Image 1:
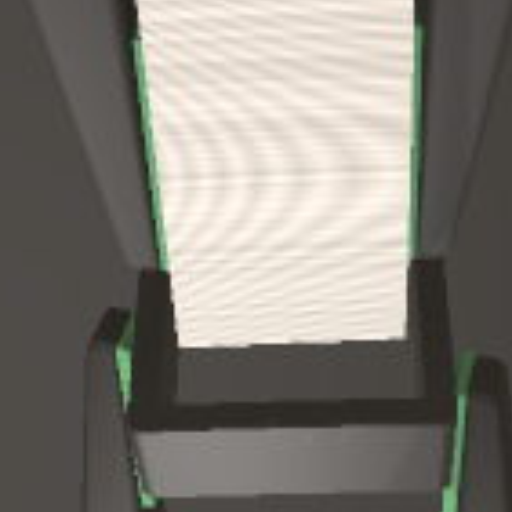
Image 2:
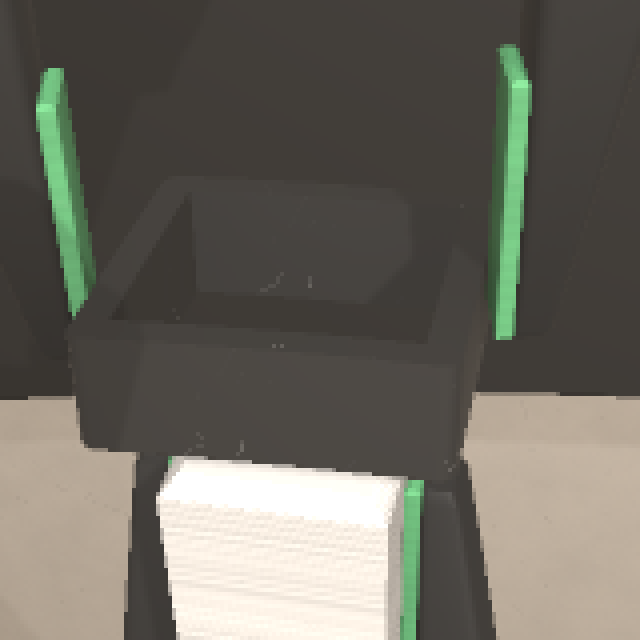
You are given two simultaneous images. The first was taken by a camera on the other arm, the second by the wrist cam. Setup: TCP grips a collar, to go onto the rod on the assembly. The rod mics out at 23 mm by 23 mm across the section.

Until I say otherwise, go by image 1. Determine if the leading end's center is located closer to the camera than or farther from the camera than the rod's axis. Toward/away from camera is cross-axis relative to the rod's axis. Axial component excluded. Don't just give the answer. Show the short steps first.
Image 1: leading end at (291, 302), rod at (289, 285)
Image 2: leading end at (299, 366), rod at (296, 420)
Let g be the gap along the axis, d the offset away from image 1's camera, and s the offset to the right in image 1
s ≈ 0.1 mm
In image 1 it looks 2.0 mm out along the axis: 0.78 g - 0.63 d = 2.0
In image 2 it looks 5.4 mm out along the axis: 0.76 g + 0.63 d + 0.17 s = 5.4
Solving: g = 4.8 mm, d = 2.8 mm
Answer: farther
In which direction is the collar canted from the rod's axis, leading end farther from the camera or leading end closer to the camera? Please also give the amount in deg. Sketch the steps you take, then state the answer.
Leading end at (291, 302)
10 mm back along its center line: (295, 359)
If it were straight, that would be at (294, 367)
The difference has a component of 7.5 px farther from the camera
At about 5.68 px/mm, that's 7.5 / 5.68 = 1.3 mm
Its back end leans asin(1.3 / 10) = 7° that way, so its leading end points closer to the camera
Answer: 7° closer
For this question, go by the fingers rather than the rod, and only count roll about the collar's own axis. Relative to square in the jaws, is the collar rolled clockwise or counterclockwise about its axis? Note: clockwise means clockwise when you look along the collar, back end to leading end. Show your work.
Across its leading end, its midline runs from (135, 309) to (448, 299)
Square in the fingers, that would run from (141, 283) to (446, 326)
So it's rolled about 13° clockwise
Answer: clockwise
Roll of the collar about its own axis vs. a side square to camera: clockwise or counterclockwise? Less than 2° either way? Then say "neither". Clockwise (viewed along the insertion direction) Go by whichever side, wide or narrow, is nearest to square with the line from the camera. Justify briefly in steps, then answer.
Across its leading end, its midline runs from (135, 309) to (448, 299)
Square to the camera, that would run from (135, 314) to (447, 294)
So it's rolled about 3° counterclockwise
Answer: counterclockwise
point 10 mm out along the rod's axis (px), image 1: (292, 353)
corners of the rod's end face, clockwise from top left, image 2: (229, 353), (406, 374), (371, 496), (179, 471)
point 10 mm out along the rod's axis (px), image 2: (292, 343)
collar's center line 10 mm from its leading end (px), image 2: (297, 279)
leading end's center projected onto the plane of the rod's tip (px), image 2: (301, 403)
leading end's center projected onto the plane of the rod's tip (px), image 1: (289, 269)
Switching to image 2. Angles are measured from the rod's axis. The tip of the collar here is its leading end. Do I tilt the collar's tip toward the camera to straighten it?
No.
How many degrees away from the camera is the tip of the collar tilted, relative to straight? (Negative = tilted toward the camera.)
-8°
